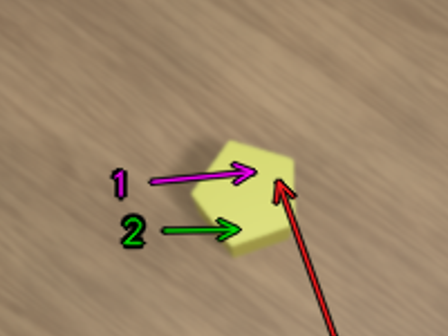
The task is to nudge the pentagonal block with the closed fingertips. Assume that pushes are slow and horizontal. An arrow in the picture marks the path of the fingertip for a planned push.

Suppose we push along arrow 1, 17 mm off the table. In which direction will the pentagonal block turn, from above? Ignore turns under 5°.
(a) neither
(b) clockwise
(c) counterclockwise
b
